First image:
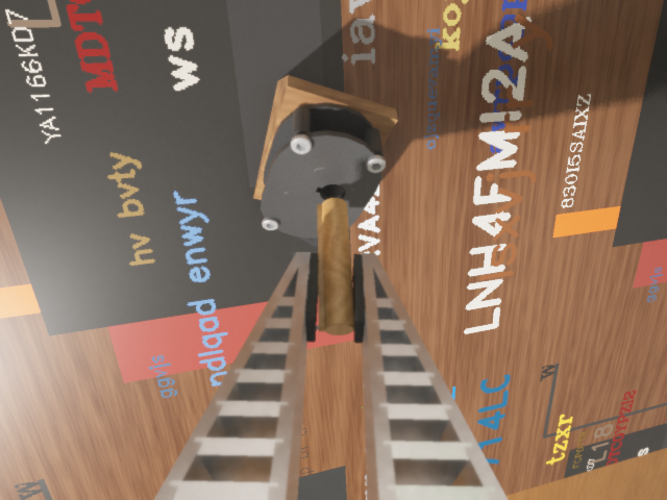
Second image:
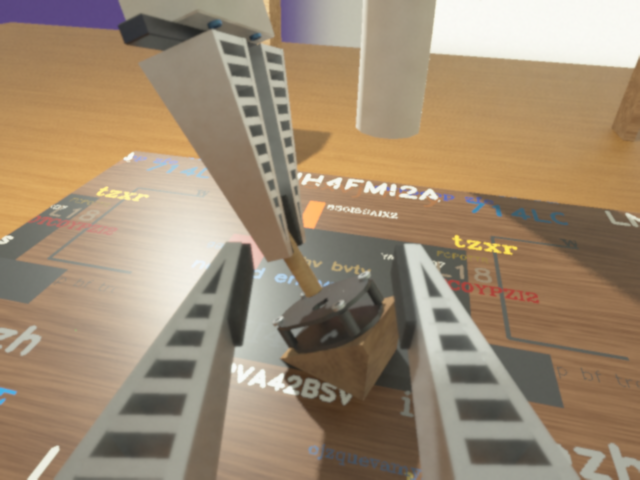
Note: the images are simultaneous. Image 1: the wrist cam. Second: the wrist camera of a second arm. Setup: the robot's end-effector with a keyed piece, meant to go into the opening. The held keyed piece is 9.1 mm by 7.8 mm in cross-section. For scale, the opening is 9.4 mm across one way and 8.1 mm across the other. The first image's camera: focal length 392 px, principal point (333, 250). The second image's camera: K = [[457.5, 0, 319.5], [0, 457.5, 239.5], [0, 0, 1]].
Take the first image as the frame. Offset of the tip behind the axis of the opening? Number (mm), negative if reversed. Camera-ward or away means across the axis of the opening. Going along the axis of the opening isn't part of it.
-0.9
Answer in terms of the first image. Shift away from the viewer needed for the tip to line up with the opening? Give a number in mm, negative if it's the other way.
0.9
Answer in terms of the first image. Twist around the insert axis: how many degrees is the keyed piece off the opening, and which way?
20.0°, counterclockwise
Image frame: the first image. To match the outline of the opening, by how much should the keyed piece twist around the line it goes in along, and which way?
Clockwise, 20.0°.
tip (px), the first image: (334, 205)
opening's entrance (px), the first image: (332, 193)
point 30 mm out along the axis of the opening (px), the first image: (335, 275)
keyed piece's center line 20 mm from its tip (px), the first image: (336, 260)
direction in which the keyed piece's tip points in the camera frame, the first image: [-0.03, -0.83, 0.55]
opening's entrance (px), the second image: (320, 304)
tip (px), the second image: (314, 292)
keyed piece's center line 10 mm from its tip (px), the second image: (302, 272)
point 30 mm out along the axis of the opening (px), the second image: (283, 244)
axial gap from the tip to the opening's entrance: 5.9 mm
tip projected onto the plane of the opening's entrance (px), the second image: (321, 304)
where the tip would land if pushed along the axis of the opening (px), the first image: (333, 191)
